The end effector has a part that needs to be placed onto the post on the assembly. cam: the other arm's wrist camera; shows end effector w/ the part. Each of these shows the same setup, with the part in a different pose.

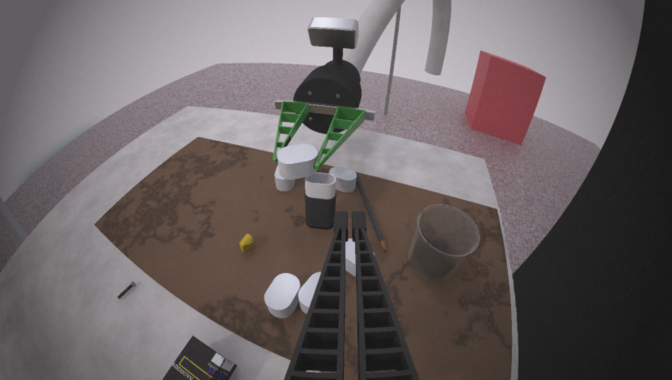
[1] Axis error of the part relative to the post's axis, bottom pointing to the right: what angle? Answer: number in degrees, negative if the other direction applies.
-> -1

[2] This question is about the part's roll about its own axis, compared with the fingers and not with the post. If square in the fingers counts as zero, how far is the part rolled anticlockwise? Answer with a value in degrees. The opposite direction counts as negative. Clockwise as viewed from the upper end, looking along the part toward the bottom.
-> +31

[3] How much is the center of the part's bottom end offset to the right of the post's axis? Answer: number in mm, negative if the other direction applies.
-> -22

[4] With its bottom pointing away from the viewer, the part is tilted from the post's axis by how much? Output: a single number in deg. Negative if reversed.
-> +10

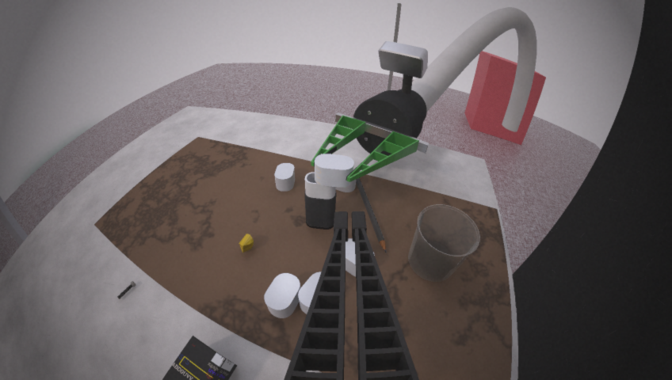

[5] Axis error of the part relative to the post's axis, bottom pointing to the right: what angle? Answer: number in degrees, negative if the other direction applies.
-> -1

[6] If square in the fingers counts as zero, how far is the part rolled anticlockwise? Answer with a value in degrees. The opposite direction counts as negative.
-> +28

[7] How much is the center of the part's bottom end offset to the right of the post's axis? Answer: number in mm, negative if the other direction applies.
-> +12

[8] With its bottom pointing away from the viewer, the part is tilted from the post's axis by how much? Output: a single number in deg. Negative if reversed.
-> 0

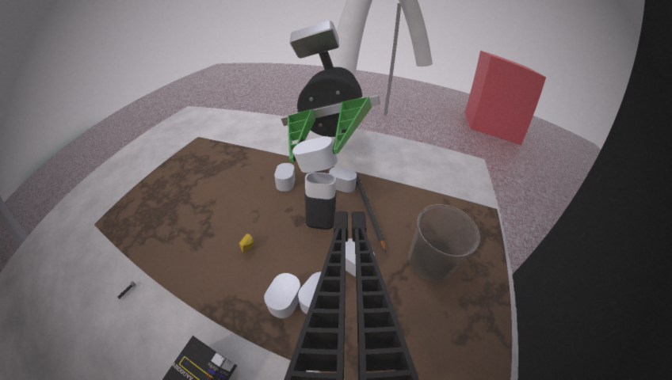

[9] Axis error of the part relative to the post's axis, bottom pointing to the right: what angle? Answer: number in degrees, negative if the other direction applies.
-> +18

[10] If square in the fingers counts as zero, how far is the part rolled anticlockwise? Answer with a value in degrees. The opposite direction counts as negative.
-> 0

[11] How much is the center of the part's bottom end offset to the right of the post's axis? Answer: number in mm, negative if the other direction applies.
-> -1

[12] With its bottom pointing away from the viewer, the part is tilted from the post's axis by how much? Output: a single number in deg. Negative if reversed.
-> -2

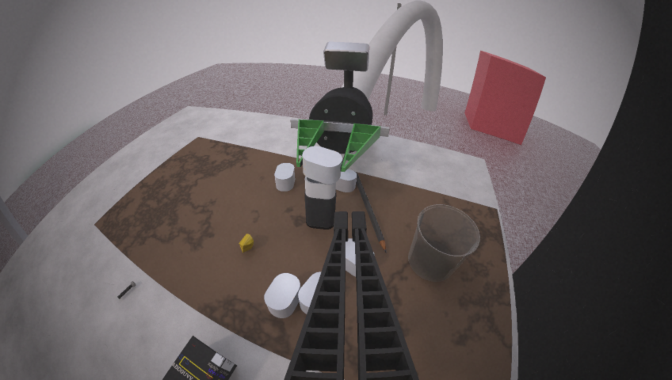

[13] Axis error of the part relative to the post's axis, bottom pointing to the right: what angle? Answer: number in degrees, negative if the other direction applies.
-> -1

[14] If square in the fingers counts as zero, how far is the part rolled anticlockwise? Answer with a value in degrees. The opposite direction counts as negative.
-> -14

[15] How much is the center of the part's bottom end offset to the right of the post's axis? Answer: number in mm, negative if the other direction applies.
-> +1

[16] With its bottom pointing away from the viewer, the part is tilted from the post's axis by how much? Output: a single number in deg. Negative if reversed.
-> +6

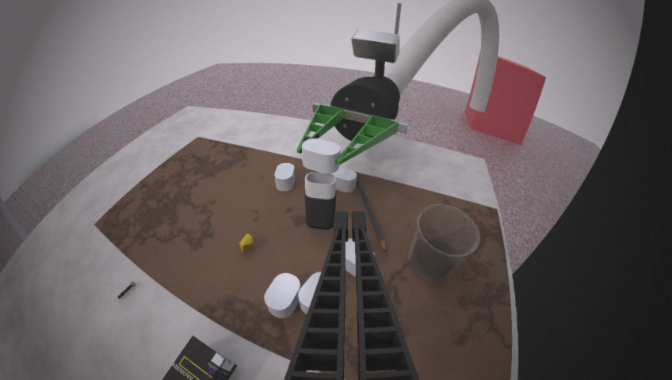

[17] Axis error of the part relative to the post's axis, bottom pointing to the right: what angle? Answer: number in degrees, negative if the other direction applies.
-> 0

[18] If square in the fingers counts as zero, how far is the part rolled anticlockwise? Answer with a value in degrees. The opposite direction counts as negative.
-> 0

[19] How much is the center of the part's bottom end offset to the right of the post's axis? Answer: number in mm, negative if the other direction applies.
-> 0

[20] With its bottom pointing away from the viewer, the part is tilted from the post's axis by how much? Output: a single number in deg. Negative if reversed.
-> 0

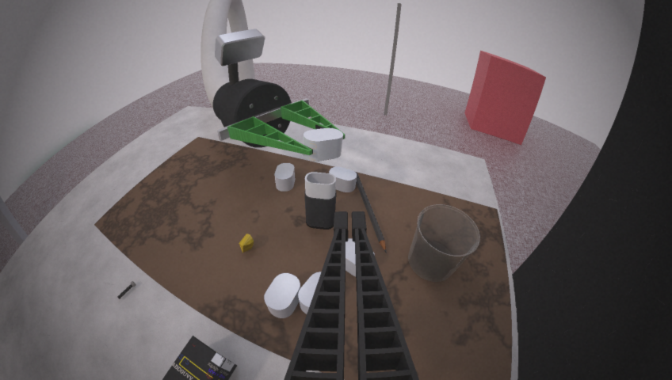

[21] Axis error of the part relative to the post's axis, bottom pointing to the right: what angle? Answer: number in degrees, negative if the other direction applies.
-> -2

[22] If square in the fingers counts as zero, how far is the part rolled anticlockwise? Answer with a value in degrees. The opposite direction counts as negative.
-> -20

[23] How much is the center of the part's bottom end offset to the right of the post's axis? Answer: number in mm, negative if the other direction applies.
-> +1

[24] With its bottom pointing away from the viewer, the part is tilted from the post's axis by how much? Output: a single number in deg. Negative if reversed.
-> -2

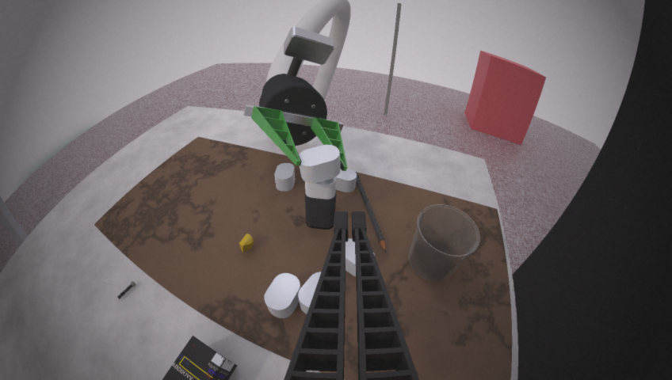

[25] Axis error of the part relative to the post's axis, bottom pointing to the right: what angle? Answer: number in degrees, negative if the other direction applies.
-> +6

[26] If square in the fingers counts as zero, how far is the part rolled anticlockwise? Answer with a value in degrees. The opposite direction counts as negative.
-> +2

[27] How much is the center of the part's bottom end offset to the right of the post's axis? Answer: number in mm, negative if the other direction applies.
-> 0

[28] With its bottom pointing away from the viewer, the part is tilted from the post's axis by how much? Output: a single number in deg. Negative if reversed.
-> +6
